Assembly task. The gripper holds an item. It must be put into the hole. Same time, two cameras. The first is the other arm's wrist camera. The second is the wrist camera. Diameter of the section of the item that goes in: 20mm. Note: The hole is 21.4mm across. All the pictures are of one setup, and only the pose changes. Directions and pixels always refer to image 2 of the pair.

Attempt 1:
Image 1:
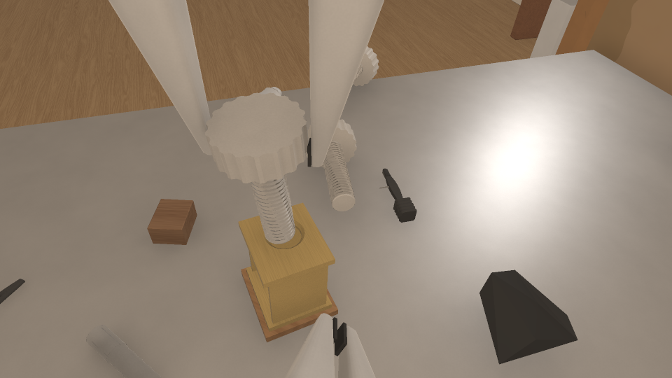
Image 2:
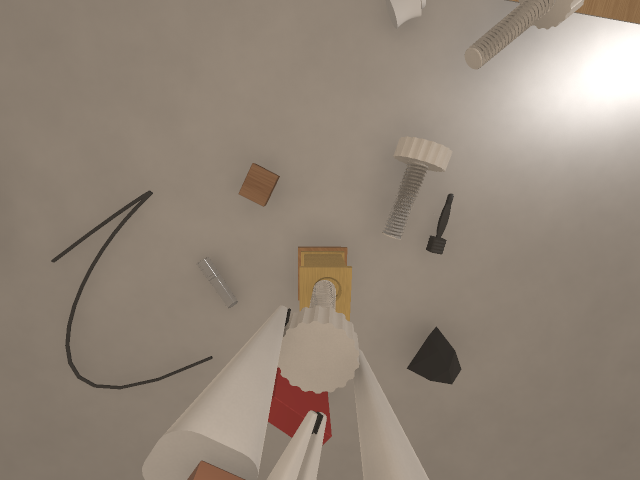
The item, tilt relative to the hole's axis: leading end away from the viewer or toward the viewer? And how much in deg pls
Toward, 2°

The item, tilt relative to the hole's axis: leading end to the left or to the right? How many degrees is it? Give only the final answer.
Right, 7°
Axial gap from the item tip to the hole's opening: 1.2 mm

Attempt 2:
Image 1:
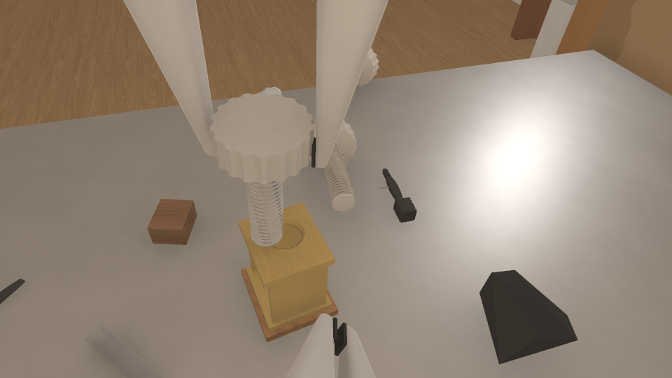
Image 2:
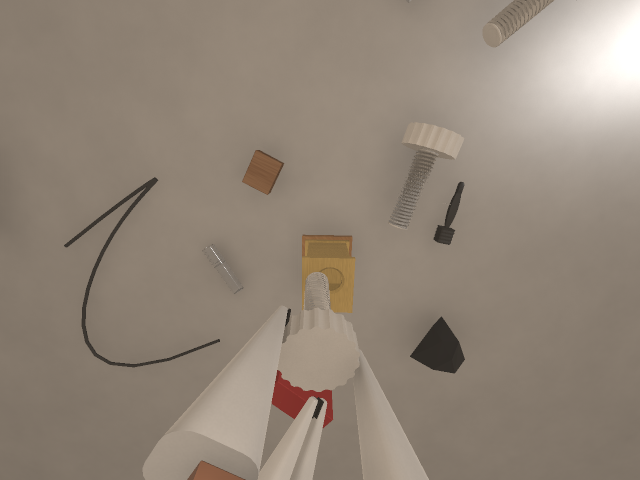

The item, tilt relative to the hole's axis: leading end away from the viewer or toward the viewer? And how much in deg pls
Toward, 5°

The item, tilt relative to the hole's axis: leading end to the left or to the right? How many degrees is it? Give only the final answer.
Left, 1°
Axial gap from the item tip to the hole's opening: 3.4 mm

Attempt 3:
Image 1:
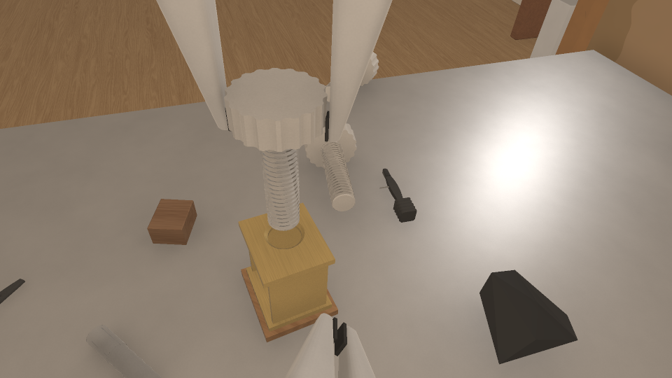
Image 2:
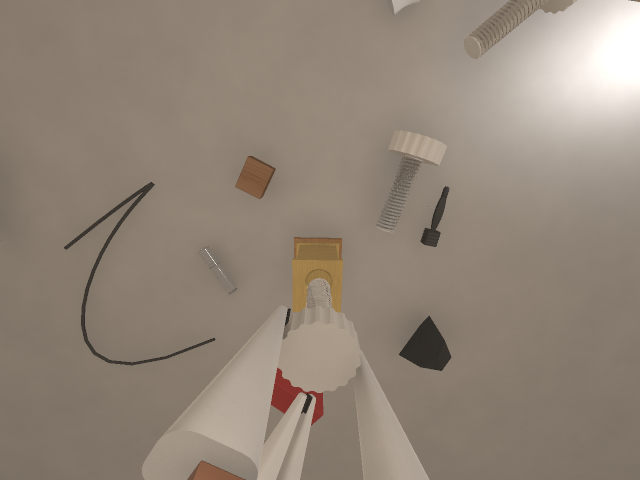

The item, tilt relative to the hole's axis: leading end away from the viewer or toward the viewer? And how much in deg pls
0°

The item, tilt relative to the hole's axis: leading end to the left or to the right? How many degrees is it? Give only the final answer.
0°
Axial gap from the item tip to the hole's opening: 12.7 mm

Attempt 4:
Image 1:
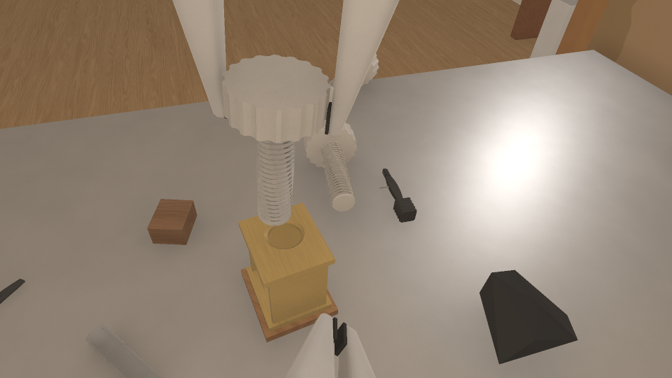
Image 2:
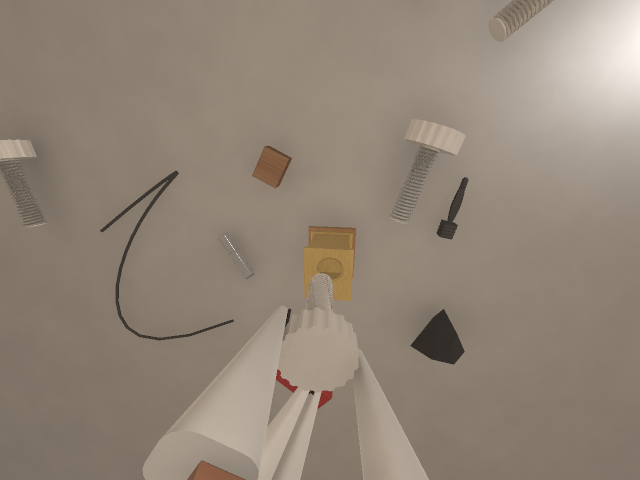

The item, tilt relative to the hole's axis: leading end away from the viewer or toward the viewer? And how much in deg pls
Toward, 2°

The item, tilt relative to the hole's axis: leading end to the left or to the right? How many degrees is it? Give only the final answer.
Left, 4°
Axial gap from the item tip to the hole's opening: 22.1 mm

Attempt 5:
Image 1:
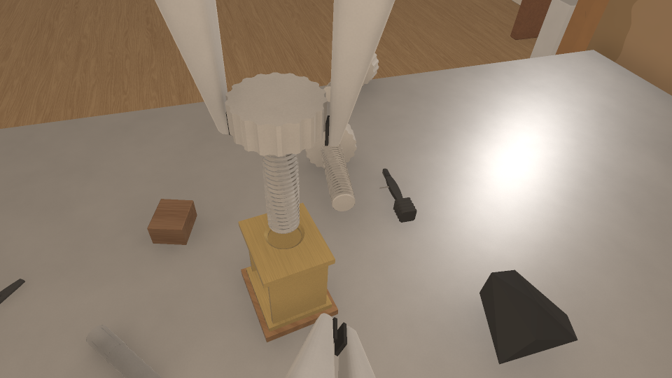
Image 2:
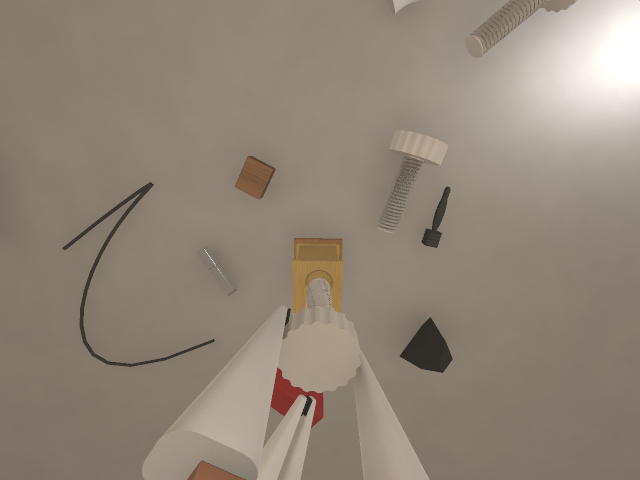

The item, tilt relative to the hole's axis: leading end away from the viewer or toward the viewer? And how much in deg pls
0°

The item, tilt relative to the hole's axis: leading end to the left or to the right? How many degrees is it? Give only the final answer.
0°
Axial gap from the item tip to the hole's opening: 10.3 mm

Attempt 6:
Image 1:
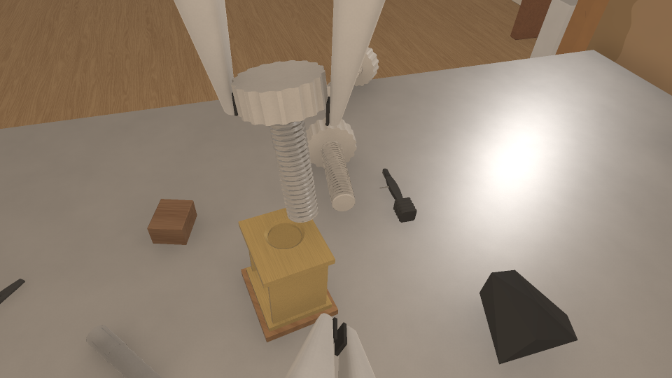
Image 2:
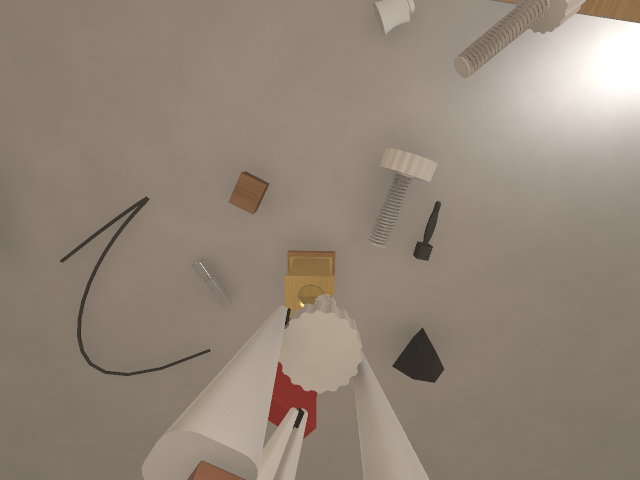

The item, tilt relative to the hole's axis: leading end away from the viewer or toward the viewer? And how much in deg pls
Away, 12°

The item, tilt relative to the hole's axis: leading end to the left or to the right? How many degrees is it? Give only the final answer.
Right, 3°
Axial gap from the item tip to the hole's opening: 13.0 mm
